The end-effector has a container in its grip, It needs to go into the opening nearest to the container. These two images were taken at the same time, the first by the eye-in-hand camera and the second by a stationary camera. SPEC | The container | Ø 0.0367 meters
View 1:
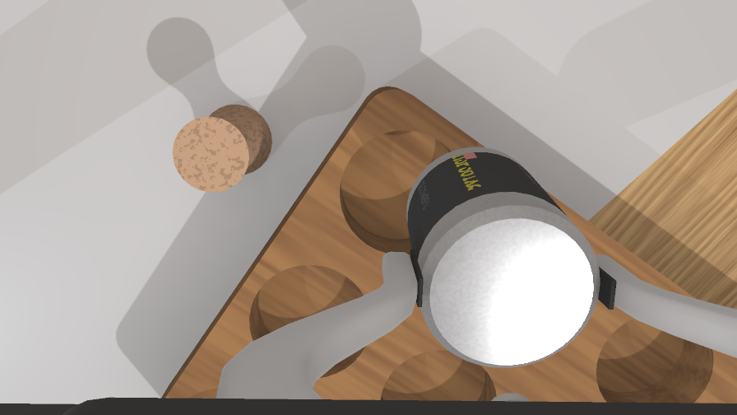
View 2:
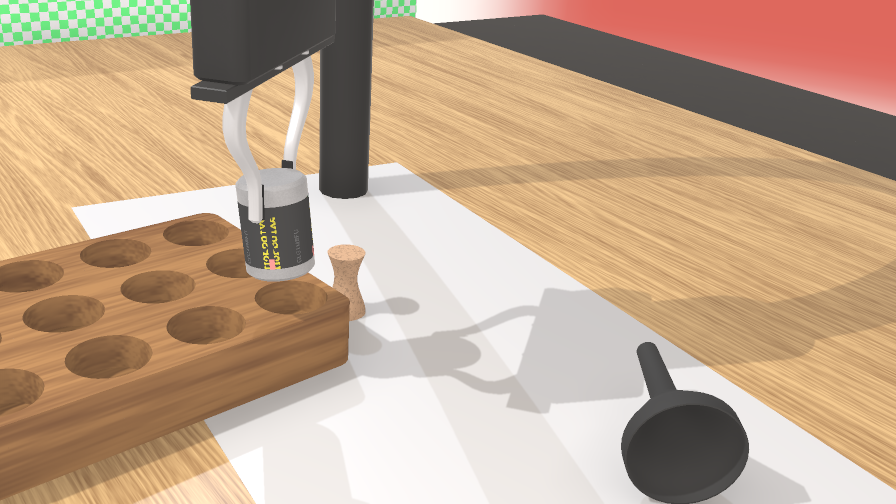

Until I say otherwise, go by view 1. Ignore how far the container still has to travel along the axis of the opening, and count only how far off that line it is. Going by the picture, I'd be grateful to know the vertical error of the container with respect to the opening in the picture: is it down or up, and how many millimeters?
Up, 1 mm
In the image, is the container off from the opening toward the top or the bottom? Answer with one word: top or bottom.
top
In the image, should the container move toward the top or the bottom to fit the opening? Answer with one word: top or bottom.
bottom
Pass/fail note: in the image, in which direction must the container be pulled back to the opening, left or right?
Left
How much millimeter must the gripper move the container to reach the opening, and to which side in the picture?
17 mm to the left
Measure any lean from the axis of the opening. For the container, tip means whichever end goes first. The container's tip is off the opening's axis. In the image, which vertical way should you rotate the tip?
Down
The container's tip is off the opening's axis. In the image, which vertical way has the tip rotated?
Up
